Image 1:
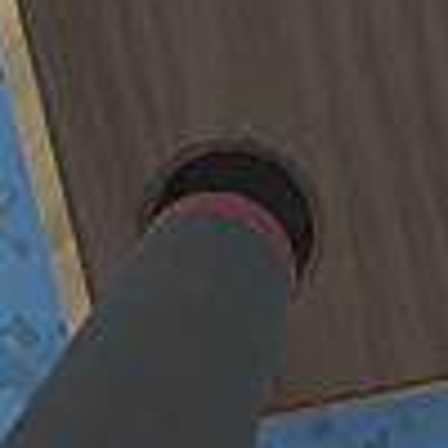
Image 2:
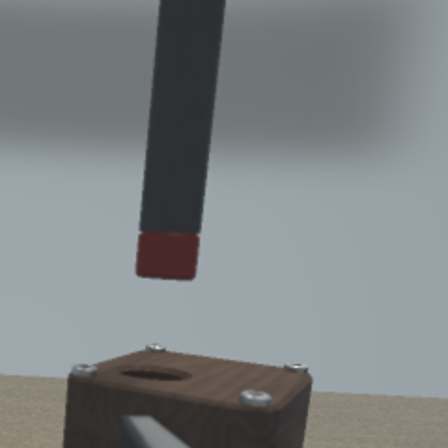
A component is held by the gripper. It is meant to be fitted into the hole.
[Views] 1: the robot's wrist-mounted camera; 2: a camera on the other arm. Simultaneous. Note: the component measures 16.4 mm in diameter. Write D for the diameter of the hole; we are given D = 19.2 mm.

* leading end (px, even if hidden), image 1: (216, 268)
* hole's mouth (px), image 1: (230, 232)
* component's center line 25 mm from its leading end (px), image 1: (194, 318)
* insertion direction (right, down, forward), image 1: [0.00, -0.24, 0.97]
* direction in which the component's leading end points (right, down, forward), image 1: [0.00, -0.24, 0.97]
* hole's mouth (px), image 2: (152, 372)
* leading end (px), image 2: (164, 278)
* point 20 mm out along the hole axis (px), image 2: (159, 301)
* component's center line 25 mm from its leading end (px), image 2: (174, 184)
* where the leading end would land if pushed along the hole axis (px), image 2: (155, 372)
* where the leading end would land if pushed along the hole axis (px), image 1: (235, 226)
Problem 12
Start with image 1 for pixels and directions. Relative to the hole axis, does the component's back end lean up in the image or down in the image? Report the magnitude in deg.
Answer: 0.0 degrees
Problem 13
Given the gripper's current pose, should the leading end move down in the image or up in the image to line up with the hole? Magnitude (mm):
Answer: 0.8 mm down
